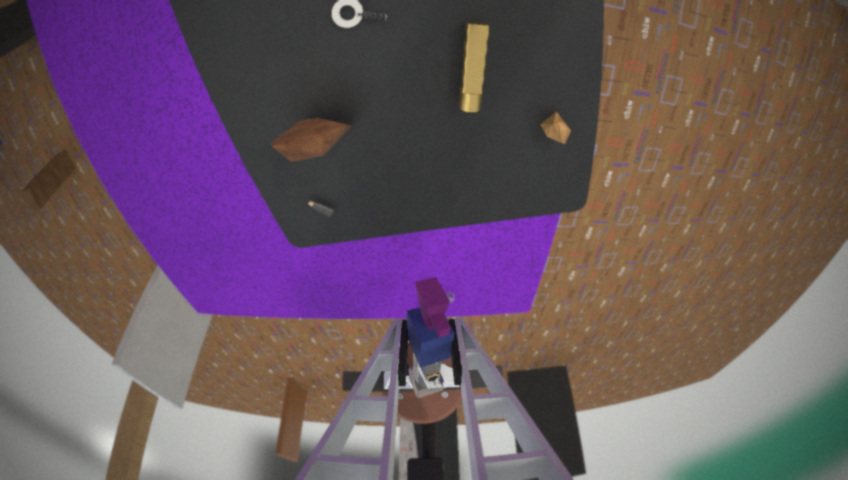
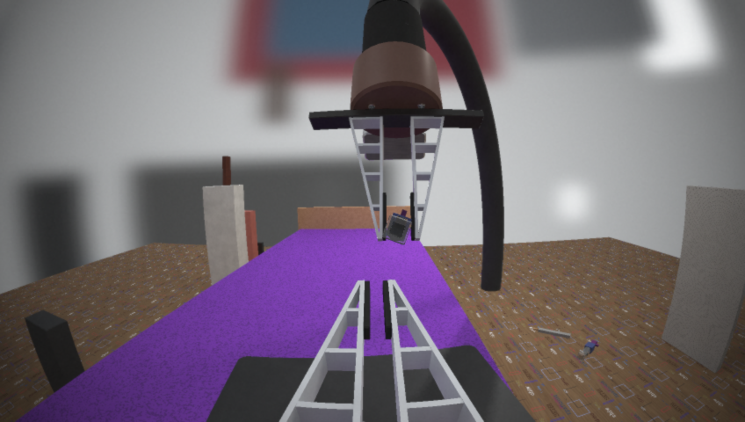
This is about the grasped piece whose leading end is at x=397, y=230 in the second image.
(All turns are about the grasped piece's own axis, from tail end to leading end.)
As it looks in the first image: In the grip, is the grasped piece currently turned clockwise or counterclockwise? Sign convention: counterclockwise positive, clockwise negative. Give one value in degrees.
20
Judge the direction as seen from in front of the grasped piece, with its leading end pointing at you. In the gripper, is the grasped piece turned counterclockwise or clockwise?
clockwise
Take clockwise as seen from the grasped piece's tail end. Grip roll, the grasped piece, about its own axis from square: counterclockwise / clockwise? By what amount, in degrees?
counterclockwise, 20 degrees
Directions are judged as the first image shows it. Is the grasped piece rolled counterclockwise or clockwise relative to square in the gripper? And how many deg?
counterclockwise, 20 degrees
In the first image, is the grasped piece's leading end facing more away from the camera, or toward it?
away
